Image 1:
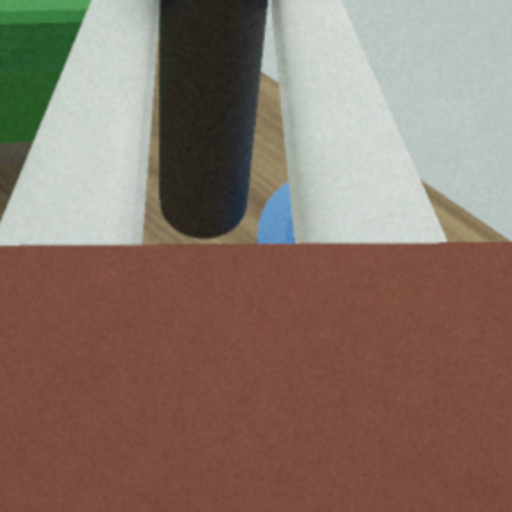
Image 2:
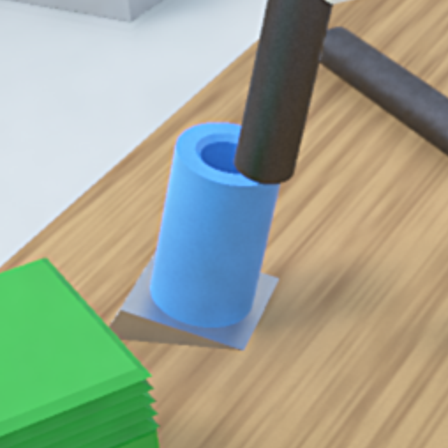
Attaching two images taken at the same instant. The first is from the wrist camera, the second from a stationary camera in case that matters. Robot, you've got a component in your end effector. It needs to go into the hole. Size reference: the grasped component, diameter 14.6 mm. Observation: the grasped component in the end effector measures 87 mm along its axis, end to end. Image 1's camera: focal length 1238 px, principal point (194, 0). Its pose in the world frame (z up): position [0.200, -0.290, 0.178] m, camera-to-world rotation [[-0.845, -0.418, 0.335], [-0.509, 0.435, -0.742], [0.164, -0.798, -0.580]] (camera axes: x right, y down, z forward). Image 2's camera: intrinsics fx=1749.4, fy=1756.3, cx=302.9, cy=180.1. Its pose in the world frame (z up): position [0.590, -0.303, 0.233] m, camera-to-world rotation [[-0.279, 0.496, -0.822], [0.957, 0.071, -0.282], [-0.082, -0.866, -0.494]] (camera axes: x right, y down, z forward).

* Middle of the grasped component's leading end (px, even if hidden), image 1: (203, 203)
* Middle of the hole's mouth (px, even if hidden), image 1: (337, 238)
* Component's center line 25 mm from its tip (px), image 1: (207, 117)
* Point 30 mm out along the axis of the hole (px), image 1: (358, 142)
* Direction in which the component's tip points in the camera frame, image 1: [-0.02, 0.64, 0.77]
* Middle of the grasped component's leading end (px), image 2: (263, 169)
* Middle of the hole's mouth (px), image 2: (230, 153)
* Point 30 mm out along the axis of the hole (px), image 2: (251, 50)
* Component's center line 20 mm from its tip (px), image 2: (279, 98)
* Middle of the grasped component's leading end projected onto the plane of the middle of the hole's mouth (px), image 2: (254, 209)
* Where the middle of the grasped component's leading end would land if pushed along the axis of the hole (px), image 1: (201, 237)
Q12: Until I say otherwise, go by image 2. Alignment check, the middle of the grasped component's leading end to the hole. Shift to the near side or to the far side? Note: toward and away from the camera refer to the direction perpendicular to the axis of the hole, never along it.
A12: Far side
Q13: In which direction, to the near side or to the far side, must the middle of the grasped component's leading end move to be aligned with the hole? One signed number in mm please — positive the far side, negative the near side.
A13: 21.9
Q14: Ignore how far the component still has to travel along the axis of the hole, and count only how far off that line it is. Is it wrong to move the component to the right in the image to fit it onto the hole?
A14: Yes
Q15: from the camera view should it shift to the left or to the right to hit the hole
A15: to the left
